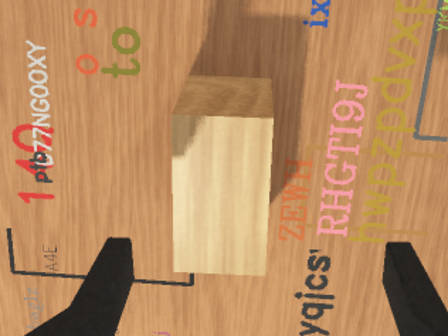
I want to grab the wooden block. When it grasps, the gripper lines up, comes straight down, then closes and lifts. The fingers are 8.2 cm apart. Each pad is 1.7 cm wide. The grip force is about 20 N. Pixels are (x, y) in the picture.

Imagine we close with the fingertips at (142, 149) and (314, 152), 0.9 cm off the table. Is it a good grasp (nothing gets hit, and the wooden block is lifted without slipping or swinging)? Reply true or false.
true
